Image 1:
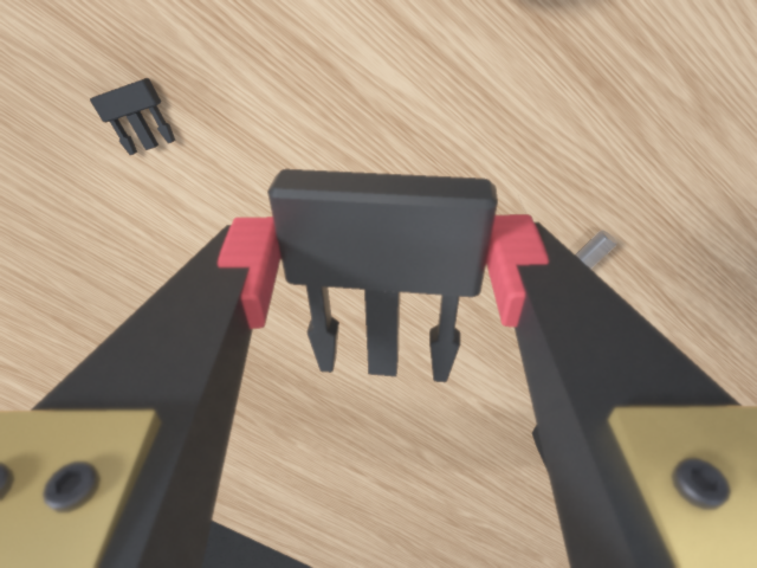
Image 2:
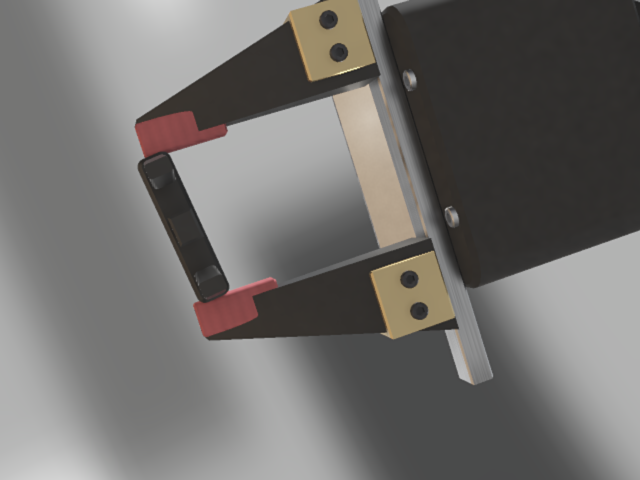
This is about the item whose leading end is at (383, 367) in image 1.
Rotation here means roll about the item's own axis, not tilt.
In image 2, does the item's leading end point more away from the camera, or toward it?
toward
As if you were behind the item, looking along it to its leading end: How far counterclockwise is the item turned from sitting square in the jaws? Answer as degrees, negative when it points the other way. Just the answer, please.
-7
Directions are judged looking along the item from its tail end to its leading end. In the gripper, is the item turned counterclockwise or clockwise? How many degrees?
clockwise, 7°
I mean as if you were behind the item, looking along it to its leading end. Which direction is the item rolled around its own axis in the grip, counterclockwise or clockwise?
clockwise
